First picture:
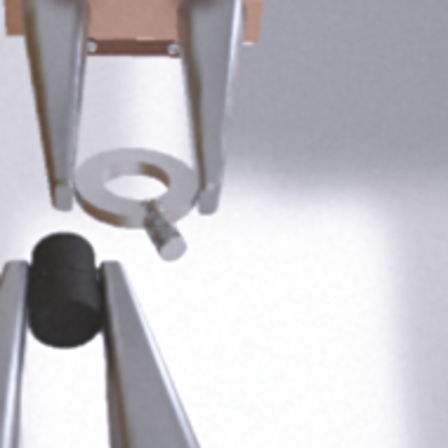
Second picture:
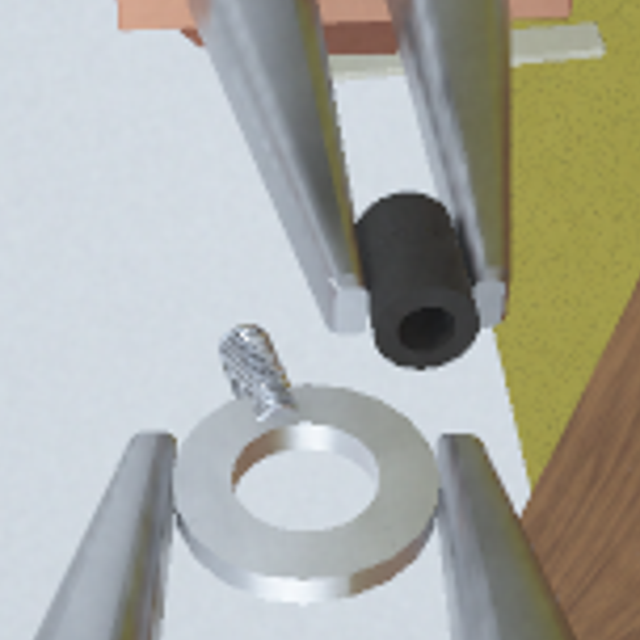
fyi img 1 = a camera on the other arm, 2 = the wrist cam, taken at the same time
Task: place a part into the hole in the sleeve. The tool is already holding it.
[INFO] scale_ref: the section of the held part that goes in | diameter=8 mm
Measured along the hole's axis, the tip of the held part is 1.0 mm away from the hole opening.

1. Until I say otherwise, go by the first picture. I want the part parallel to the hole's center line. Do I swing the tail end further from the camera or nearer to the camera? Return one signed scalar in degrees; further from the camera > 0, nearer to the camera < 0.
2

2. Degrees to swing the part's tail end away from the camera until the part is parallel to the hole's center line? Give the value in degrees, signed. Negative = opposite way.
2

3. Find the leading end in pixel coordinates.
x=174, y=251

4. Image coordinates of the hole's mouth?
x=63, y=256

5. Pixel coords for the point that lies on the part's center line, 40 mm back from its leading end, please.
x=124, y=166

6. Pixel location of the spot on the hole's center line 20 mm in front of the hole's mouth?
x=62, y=209

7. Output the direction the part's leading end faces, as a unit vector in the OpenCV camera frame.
[0.24, 0.47, -0.85]

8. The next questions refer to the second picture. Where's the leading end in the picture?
x=242, y=344

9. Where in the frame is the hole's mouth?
x=427, y=329

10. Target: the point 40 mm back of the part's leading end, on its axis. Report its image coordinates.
x=332, y=548

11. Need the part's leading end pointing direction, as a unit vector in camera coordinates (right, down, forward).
[-0.32, -0.55, 0.77]

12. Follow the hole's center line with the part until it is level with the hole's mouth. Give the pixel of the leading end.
x=242, y=339

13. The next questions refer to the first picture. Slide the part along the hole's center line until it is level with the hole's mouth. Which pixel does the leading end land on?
x=174, y=254
